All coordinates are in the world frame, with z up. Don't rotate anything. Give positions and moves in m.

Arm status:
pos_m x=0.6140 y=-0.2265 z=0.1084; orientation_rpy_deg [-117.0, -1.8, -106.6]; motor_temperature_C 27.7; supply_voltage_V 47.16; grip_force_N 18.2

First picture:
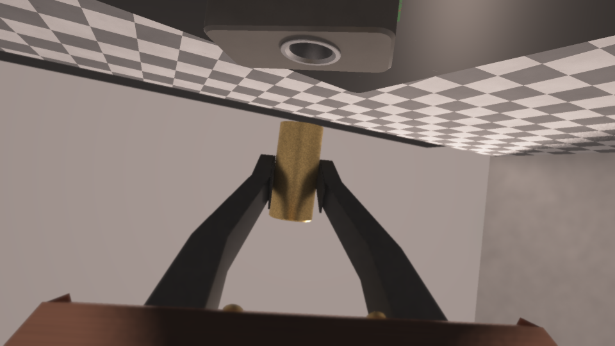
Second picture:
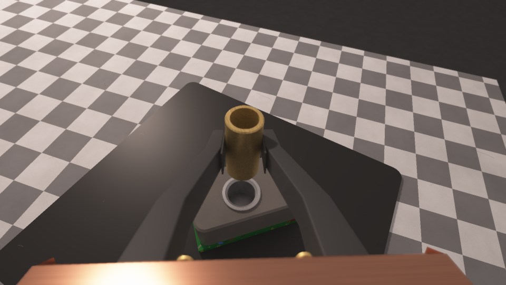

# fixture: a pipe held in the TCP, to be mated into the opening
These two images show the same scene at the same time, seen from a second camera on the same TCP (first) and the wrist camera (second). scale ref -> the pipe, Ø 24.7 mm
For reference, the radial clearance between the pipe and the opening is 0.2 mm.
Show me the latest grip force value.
18.2 N
